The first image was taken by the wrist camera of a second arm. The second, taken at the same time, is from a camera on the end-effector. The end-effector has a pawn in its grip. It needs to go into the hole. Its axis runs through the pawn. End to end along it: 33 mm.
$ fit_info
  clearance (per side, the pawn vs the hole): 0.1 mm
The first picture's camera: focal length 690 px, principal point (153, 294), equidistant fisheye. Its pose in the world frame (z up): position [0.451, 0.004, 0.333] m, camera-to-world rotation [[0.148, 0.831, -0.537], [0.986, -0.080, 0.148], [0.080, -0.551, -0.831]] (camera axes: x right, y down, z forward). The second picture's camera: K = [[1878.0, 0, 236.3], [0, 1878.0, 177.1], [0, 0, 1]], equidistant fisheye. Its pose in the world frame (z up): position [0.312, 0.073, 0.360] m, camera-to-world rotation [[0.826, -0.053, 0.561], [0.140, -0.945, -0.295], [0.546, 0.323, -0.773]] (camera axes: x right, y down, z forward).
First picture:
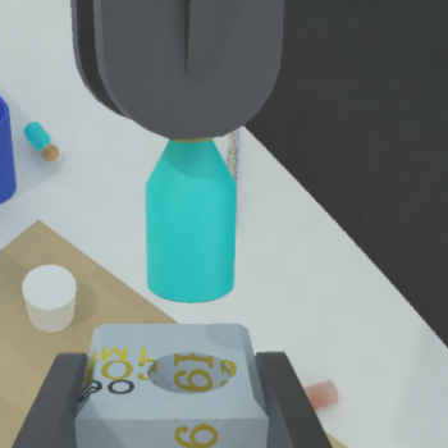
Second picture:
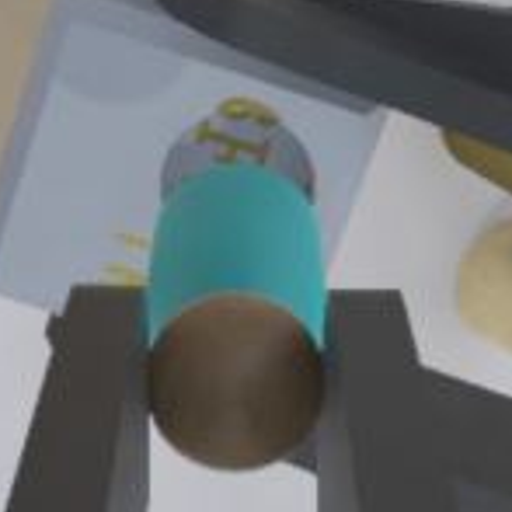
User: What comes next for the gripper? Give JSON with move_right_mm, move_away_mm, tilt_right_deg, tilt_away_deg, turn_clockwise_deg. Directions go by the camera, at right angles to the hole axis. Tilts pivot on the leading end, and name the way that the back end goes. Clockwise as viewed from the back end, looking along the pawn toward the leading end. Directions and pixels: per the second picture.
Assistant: {"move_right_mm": 0.0, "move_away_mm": 0.1, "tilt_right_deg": 0, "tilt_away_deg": 0, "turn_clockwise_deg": 0}
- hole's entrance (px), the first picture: (189, 372)
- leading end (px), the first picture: (190, 286)
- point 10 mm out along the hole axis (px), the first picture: (189, 315)
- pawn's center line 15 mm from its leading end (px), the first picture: (191, 190)
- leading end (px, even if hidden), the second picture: (236, 241)
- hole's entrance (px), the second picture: (237, 186)
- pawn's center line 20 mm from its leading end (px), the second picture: (235, 337)
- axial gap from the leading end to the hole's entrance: 14.7 mm
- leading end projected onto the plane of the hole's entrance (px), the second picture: (237, 185)
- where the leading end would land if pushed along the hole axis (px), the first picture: (190, 372)
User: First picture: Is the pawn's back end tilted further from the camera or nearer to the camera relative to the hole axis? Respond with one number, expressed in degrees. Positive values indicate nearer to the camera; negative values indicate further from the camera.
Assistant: 0
